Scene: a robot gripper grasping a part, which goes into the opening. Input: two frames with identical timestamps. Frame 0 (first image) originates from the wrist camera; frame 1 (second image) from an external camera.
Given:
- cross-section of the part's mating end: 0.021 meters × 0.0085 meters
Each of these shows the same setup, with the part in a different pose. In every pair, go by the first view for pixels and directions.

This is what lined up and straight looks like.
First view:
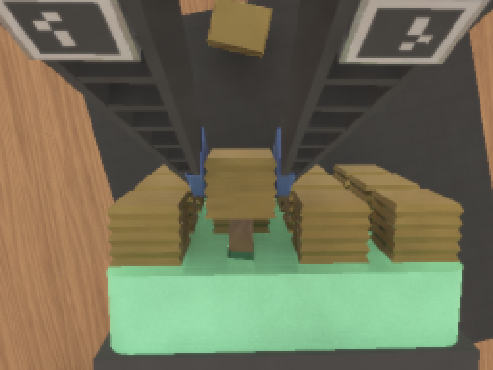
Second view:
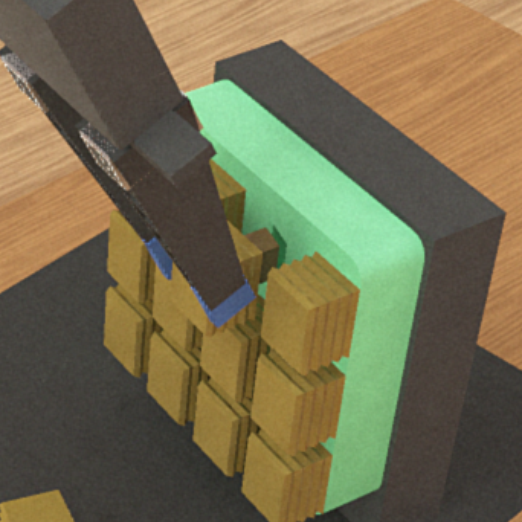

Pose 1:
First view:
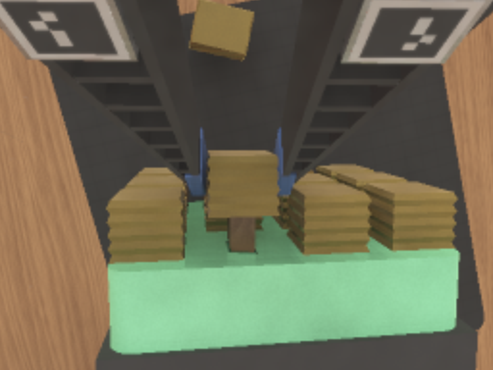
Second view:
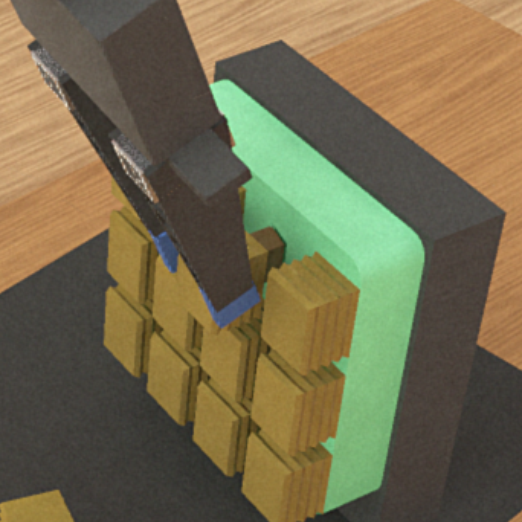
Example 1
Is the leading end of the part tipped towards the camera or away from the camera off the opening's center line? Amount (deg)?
0°
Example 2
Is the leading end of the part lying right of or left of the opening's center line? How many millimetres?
0.1 mm left
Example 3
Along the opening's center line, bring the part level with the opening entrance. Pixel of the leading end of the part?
(240, 245)

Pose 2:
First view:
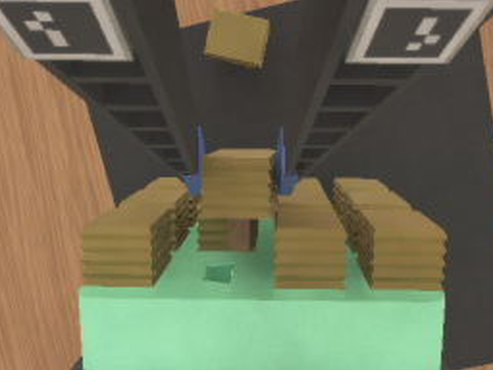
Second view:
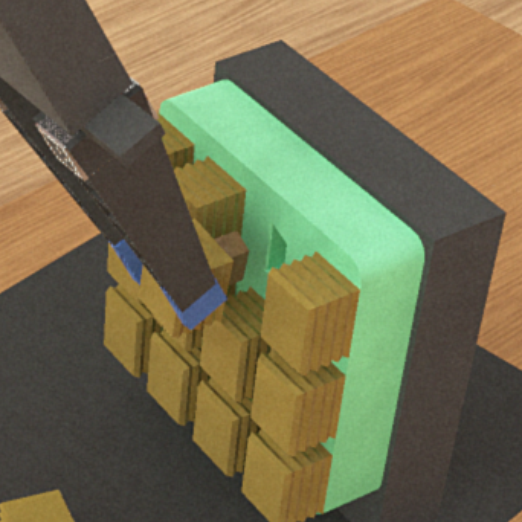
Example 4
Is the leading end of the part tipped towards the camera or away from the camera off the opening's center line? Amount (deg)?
0°
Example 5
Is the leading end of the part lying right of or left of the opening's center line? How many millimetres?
9.2 mm right
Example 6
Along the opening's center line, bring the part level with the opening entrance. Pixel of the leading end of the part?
(243, 268)

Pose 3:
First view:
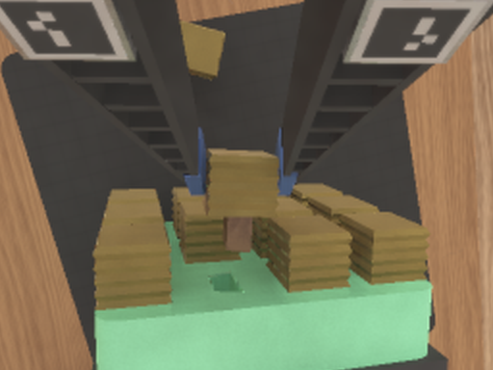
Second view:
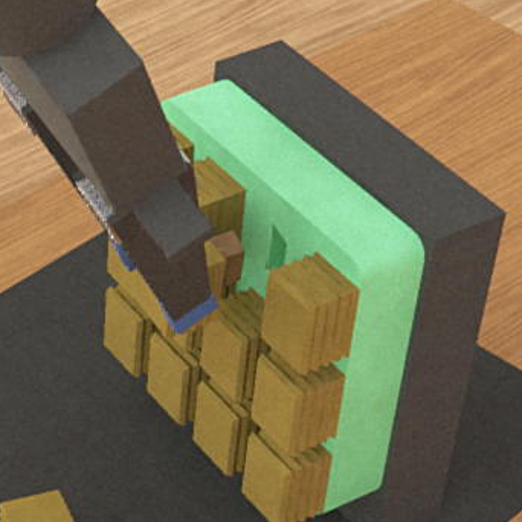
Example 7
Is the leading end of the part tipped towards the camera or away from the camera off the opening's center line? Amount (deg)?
2° towards
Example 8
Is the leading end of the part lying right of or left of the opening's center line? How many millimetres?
4.2 mm right
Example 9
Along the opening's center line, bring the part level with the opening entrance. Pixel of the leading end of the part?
(235, 281)

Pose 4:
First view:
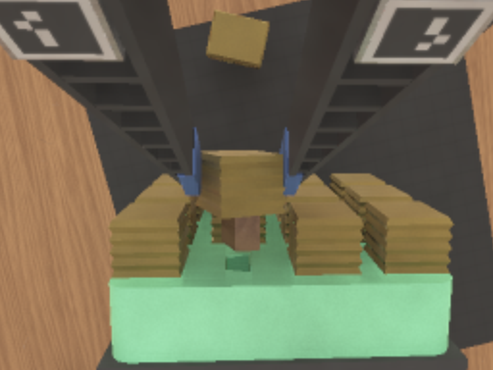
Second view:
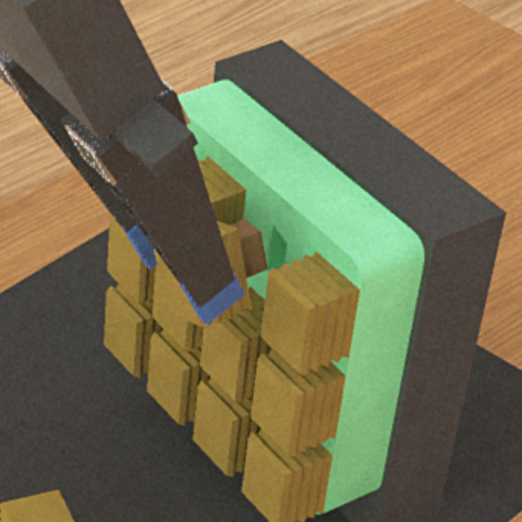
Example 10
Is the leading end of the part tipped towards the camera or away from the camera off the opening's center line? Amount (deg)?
2° towards
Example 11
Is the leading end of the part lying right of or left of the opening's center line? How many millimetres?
0.1 mm right
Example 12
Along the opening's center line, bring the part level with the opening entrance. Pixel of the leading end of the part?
(238, 267)
